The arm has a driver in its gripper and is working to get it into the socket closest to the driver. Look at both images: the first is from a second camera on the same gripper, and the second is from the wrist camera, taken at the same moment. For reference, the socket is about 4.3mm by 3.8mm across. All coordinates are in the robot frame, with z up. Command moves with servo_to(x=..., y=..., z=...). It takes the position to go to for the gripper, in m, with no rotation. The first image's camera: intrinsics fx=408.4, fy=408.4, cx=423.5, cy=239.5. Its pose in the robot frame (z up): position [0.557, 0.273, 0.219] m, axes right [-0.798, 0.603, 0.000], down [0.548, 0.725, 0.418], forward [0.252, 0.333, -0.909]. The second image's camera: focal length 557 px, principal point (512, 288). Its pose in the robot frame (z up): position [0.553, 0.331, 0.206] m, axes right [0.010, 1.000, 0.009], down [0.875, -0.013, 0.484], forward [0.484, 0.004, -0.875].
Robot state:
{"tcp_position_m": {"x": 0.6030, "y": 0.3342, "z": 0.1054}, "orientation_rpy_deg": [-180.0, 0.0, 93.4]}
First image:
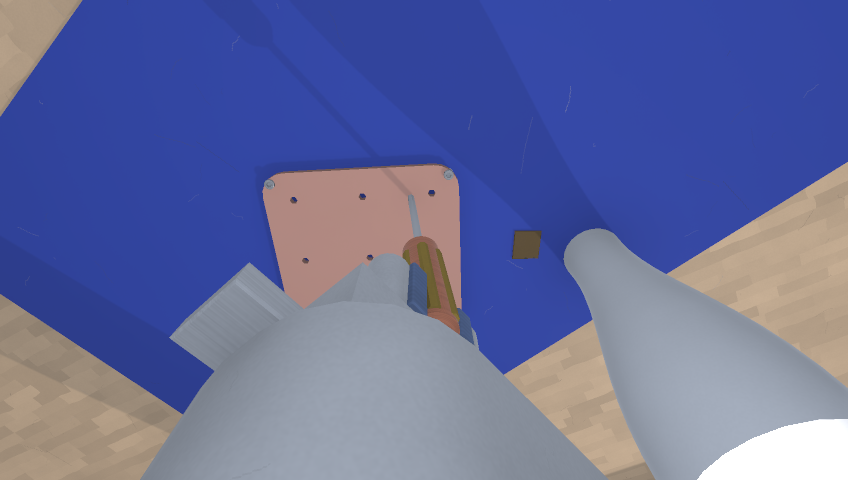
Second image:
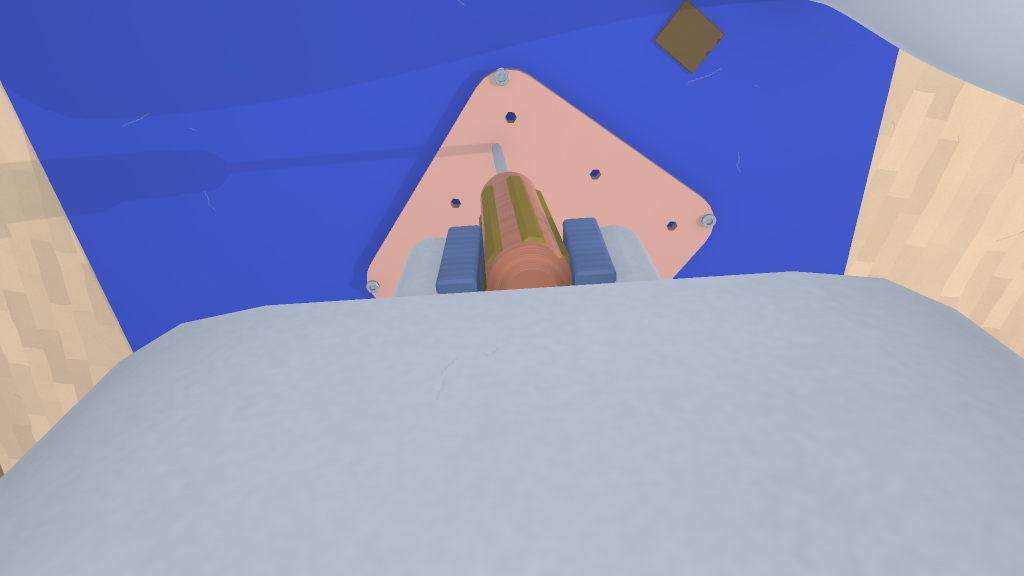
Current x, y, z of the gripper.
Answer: {"x": 0.6030, "y": 0.3342, "z": 0.1054}

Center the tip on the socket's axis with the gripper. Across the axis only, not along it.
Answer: servo_to(x=0.5926, y=0.3395, z=0.1054)
